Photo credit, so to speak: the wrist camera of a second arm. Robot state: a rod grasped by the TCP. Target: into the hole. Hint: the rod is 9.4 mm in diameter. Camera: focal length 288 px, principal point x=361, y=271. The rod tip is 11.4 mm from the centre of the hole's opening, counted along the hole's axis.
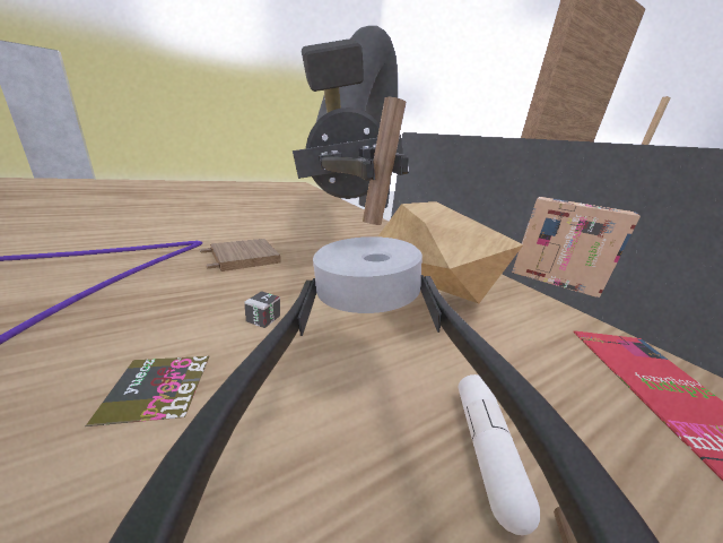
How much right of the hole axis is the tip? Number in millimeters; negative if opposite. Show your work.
Tip at x=371, y=222, hole at x=376, y=256
Gap along the axis ≈ 11.4 mm
Pushed straight in, it lands at x=372, y=245
Its miss has a component of 4.1 px left
Scale that way ≈ 2.12 px/mm
Offset = 4.1 / 2.12 = 1.9 mm
=> -1.9

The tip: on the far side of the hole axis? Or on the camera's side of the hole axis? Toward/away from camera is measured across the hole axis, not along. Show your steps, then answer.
Tip at x=371, y=222, hole at x=376, y=256
Gap along the axis ≈ 11.4 mm
Pushed straight in, it lands at x=372, y=245
Its miss has a component of 10.9 px away from the camera
Scale that way ≈ 0.7 px/mm
Offset = 10.9 / 0.7 = 15.6 mm
=> Far side

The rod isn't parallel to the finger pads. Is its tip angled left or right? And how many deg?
19° left

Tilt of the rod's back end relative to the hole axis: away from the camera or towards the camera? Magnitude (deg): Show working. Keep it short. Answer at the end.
If it were straight, the rod would be seen about 76° from end-on
It's seen about 81° from end-on
Its back end leans 81 - 76 = 5° away from the camera, so its tip points towards the camera
=> 5° away

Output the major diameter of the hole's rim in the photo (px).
26

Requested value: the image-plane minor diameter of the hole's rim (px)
9

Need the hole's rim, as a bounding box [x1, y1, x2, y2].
[363, 251, 389, 260]

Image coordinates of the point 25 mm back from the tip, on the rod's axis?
x=382, y=168

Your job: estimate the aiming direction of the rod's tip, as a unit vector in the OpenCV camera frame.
[-0.18, 0.93, 0.32]

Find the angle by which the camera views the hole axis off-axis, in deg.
70

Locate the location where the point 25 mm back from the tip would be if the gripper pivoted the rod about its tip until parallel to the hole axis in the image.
x=370, y=167
